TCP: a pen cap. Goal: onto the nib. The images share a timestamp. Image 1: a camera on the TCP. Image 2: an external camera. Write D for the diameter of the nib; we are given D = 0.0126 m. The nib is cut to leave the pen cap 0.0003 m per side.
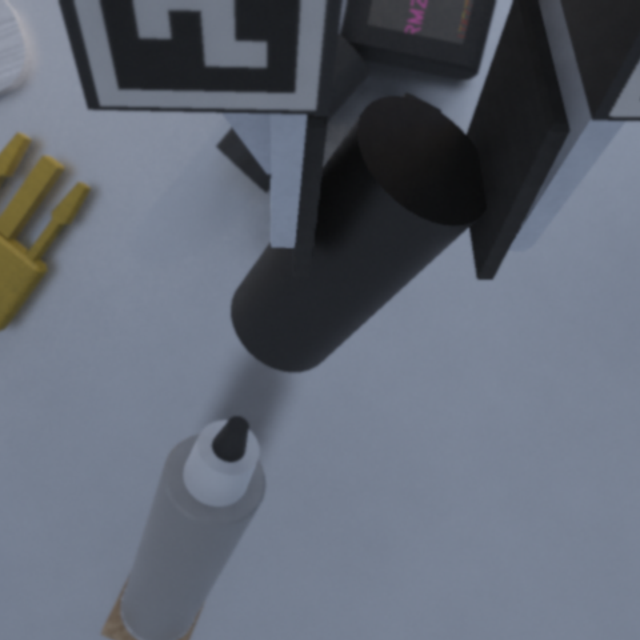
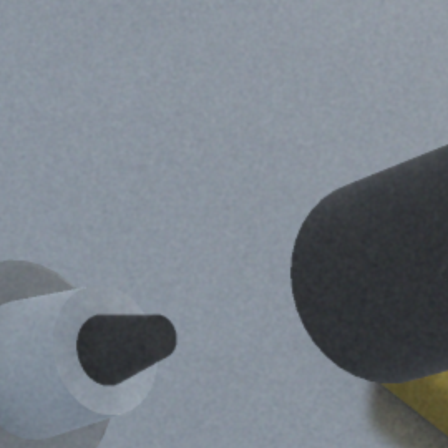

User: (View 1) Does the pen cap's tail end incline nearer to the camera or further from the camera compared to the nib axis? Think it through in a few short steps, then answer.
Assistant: If it were straight, the pen cap would be seen about 44° from end-on
It's seen about 38° from end-on
Its tail end leans 44 - 38 = 6° nearer to the camera, so its leading end points further from the camera
=> nearer
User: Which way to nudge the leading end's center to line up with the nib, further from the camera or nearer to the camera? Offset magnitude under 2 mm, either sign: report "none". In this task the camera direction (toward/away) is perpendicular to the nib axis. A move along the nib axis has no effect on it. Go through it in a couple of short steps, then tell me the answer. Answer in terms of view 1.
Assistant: View 1: leading end at (282, 322), nib at (238, 425)
View 2: leading end at (380, 282), nib at (159, 336)
Let g be the gap along the axis, d the offset away from view 1's camera, and s the offset to the right in view 1
s ≈ -0.1 mm
In view 1 it looks 15.9 mm out along the axis: 0.57 g + 0.82 d = 15.9
In view 2 it looks 0.2 mm across the axis (down is positive): 0.92 d + 0.39 s = 0.2
Solving: g = 27.5 mm, d = 0.3 mm
=> none
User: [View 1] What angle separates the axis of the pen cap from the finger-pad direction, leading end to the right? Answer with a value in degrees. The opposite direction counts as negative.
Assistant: -22
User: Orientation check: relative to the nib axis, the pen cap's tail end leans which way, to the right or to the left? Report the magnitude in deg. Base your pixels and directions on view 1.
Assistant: right, 11 degrees
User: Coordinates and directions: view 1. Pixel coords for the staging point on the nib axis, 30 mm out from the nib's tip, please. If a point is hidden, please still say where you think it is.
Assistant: (288, 311)
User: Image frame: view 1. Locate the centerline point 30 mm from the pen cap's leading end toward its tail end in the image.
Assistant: (396, 192)
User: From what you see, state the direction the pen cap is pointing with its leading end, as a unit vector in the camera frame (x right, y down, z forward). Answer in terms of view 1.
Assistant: [-0.41, 0.39, 0.82]
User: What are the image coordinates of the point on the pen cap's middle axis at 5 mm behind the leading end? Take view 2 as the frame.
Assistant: (413, 271)
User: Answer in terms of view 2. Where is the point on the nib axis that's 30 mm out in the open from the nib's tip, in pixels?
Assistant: (401, 273)
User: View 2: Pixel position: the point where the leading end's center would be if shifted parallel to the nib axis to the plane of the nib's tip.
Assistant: (161, 338)
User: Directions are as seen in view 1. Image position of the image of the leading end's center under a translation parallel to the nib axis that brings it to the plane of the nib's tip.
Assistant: (238, 423)
